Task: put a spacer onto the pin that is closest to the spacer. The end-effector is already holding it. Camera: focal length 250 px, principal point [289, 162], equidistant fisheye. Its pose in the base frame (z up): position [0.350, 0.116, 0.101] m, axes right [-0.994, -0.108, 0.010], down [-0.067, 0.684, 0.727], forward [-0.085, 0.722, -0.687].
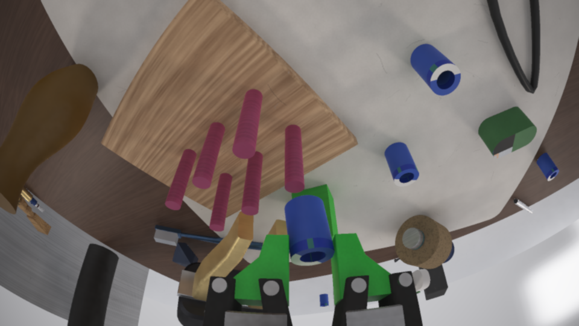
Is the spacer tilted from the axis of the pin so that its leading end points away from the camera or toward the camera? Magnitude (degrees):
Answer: 1 degree away
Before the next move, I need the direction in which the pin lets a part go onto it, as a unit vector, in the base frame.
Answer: [0.00, 0.00, -1.00]
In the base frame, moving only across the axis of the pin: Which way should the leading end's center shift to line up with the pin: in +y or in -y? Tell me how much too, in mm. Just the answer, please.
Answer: 2.4 mm -y
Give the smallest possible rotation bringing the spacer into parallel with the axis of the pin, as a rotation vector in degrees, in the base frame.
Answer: [-2, 6, 0]
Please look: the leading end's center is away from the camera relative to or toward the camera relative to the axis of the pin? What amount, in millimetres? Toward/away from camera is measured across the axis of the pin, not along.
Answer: 3.0 mm away
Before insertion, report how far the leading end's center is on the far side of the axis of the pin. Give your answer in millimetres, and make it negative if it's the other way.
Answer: 3.0
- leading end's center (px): [303, 206]
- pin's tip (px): [294, 187]
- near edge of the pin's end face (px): [294, 180]
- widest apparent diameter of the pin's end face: 20 px
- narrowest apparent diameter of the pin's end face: 12 px
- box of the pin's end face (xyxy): [284, 180, 304, 193]
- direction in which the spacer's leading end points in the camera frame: [-0.11, -0.70, 0.70]
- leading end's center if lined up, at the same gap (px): [295, 202]
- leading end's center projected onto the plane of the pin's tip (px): [303, 191]
